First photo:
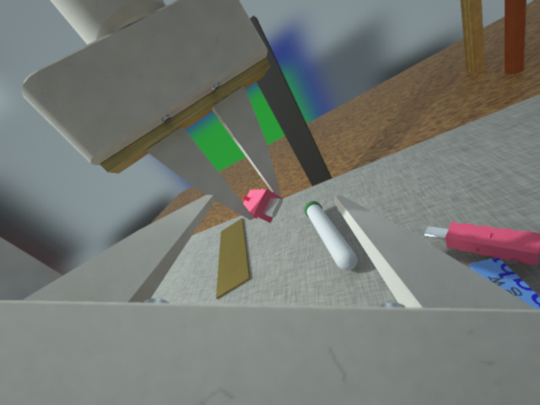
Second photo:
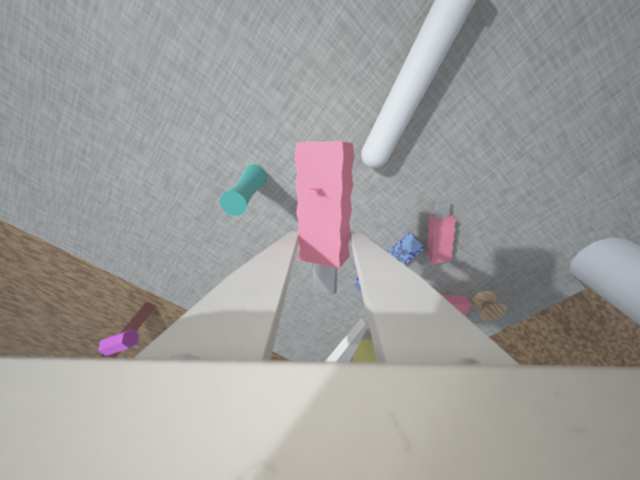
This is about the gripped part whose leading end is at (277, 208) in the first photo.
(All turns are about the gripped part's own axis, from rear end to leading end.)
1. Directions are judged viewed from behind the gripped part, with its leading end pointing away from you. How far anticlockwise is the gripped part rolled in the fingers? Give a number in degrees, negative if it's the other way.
-23

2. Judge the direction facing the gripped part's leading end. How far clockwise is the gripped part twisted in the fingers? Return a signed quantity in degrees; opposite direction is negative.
-23
